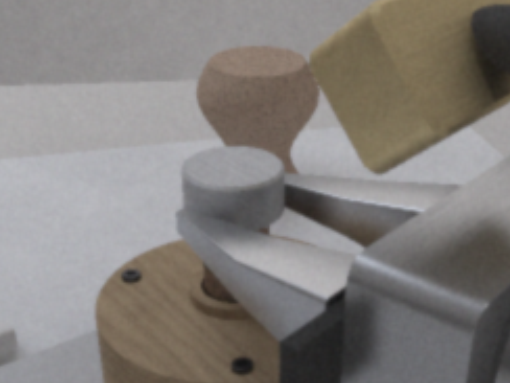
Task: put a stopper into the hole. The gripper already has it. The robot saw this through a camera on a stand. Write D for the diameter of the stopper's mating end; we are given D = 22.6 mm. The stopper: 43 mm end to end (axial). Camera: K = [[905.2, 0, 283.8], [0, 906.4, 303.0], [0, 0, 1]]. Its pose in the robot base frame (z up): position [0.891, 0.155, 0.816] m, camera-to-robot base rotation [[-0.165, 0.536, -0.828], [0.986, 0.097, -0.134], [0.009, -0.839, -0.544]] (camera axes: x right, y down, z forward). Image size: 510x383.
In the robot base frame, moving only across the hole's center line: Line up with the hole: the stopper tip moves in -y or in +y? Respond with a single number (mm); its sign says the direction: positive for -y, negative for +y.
0.2
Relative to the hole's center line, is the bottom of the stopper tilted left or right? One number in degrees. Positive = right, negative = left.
0
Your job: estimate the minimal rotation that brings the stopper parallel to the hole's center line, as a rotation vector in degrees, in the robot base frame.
[0, 0, 0]
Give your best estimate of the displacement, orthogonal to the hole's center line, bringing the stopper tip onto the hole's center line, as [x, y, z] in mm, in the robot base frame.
[-0.1, -0.2, 0.0]
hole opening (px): (235, 284)
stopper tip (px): (235, 284)
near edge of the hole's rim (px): (235, 303)
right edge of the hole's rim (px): (270, 283)
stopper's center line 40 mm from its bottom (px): (233, 173)
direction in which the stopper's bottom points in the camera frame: [-0.01, 0.84, 0.55]
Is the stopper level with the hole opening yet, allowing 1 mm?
yes
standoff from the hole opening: 0.2 mm
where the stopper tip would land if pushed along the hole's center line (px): (235, 284)
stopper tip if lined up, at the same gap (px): (235, 283)
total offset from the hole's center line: 0.2 mm
